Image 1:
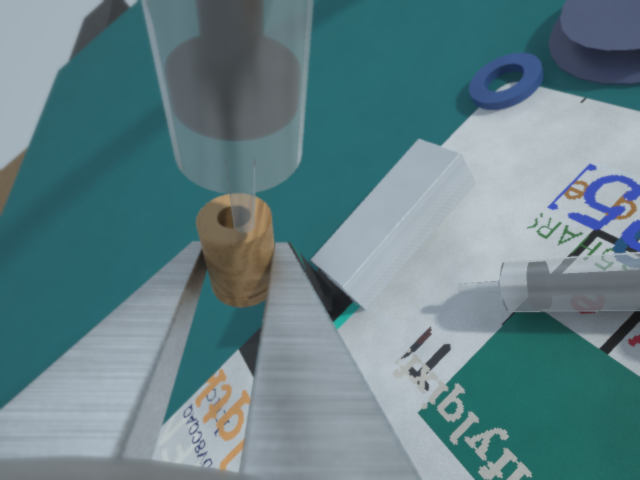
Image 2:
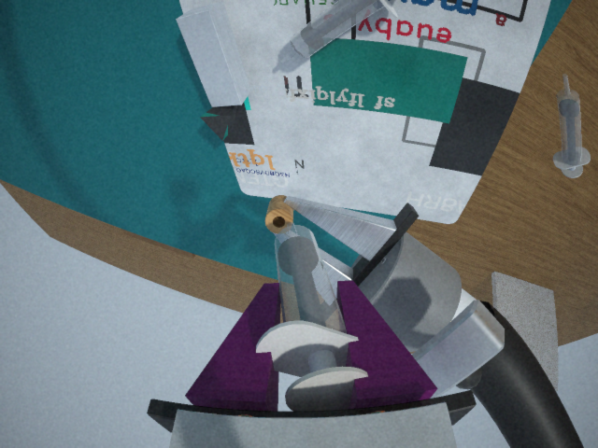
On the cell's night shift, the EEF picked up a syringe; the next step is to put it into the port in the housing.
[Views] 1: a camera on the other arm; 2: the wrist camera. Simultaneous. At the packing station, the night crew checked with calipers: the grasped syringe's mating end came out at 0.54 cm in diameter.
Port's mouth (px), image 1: [233, 216]
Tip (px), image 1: [244, 224]
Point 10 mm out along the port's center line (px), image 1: [228, 182]
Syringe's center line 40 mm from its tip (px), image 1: [233, 49]
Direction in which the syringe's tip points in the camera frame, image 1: [-0.09, 0.62, 0.78]
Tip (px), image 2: [290, 225]
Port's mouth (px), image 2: [278, 222]
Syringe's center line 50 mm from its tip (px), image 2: [302, 275]
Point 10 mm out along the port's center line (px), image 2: [277, 229]
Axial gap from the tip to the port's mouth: 3.8 mm
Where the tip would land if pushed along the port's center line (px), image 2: [291, 222]
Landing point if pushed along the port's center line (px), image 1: [246, 237]

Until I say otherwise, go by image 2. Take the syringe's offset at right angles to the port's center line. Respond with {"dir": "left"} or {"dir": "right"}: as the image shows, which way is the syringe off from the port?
{"dir": "right"}

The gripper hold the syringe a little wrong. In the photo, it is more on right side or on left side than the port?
Right side

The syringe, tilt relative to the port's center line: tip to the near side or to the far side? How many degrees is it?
Far side, 1°

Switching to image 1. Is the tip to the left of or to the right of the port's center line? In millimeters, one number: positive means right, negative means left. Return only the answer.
1.9

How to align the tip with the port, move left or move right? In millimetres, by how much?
Left, 1.9 mm
